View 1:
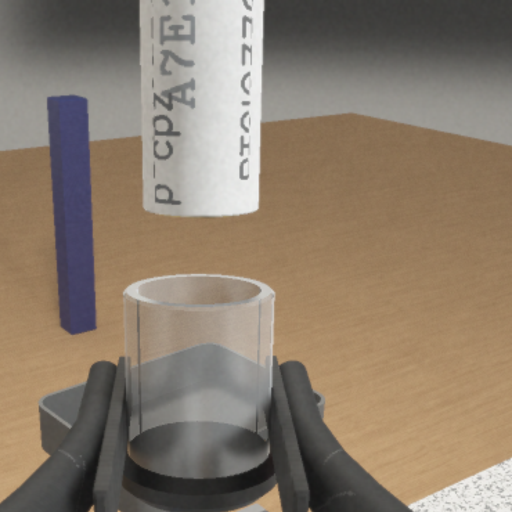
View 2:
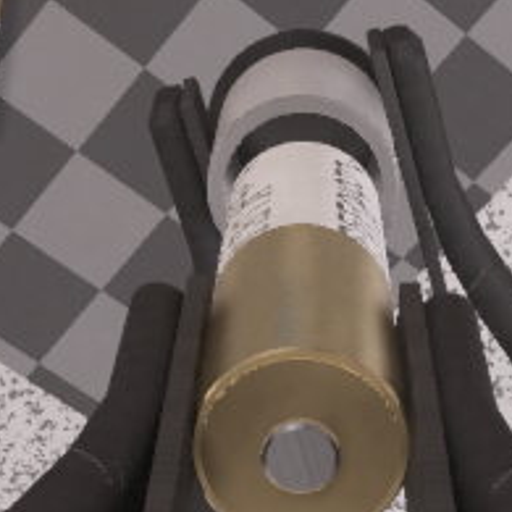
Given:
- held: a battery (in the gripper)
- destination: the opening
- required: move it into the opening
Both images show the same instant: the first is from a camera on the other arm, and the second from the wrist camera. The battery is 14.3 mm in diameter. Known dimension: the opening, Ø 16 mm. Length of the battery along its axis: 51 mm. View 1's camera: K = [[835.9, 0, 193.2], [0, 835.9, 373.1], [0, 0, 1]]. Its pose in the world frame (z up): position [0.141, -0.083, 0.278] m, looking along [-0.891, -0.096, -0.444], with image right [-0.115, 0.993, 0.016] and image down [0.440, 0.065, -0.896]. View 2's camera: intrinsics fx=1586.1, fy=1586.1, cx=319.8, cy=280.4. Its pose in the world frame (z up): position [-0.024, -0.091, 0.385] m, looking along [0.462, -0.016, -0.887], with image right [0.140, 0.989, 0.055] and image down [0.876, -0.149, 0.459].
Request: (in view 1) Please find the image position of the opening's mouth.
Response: [198, 289]
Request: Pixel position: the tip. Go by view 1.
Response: [200, 210]
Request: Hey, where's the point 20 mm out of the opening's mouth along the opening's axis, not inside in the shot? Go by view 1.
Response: [199, 126]
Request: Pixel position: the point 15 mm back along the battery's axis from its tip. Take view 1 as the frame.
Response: [201, 83]
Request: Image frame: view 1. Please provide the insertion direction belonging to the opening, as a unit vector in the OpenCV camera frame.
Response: [0.00, 0.95, 0.32]
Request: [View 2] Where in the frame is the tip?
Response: [303, 214]
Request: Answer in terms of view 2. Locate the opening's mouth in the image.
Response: [303, 190]
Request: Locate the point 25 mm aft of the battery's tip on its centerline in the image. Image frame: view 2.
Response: [302, 310]
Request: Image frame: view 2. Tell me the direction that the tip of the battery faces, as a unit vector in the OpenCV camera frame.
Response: [-0.01, -0.34, 0.94]
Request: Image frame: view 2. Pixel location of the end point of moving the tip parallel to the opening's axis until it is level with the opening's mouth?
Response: [304, 183]
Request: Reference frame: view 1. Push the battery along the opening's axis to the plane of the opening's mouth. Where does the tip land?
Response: [200, 288]
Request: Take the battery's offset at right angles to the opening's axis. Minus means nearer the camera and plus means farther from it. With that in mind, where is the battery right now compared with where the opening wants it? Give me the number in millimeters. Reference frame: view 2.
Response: -0.6 mm
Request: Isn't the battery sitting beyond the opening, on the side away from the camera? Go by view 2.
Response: No
